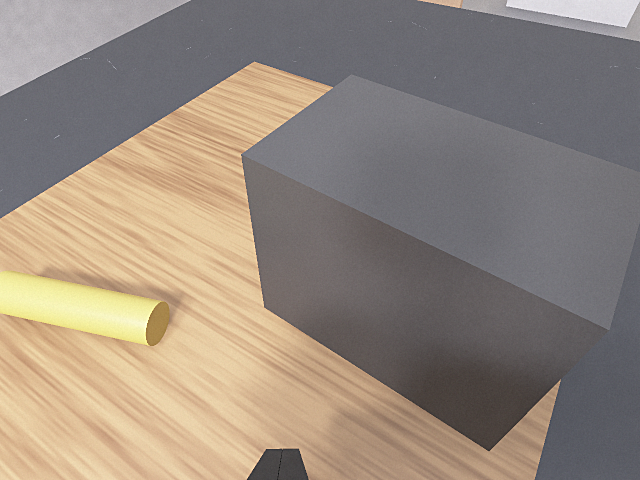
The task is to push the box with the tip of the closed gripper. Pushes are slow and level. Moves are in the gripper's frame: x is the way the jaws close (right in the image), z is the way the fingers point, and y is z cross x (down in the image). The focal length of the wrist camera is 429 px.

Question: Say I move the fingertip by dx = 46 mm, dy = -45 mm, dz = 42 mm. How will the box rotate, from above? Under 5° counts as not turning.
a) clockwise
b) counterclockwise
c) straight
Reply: c

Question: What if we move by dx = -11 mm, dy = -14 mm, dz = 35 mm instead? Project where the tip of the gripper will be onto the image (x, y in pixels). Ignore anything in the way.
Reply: [262, 380]
